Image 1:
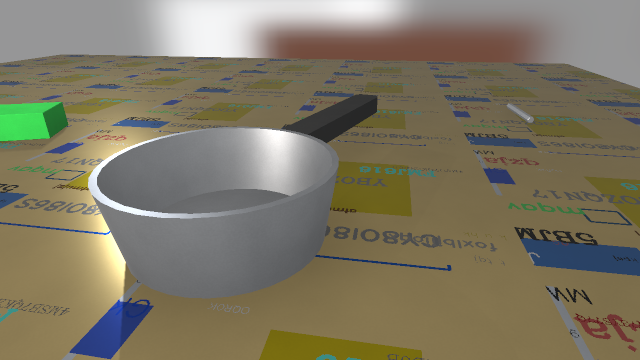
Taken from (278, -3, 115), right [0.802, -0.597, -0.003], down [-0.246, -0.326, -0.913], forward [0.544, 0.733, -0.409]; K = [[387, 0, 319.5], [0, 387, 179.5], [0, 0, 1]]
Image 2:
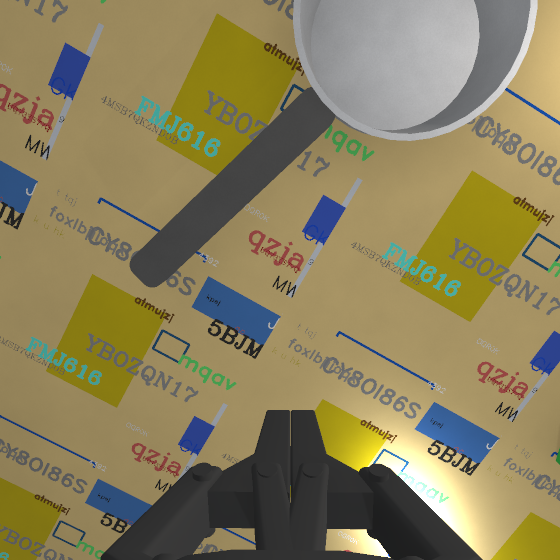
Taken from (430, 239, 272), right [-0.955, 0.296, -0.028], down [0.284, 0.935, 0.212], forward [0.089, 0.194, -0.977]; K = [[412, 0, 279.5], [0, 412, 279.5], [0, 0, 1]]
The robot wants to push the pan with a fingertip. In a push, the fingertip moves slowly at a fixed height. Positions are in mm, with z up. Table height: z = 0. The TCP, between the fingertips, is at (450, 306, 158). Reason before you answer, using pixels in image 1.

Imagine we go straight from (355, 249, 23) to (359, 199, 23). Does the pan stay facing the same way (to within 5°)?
Center of mass: (242, 196)
Path: (190, 154) to (227, 176)
Looking along the push, its line passes 2 mm left of the center of mass.
That leaves almost no lever to turn it.
Answer: Yes.
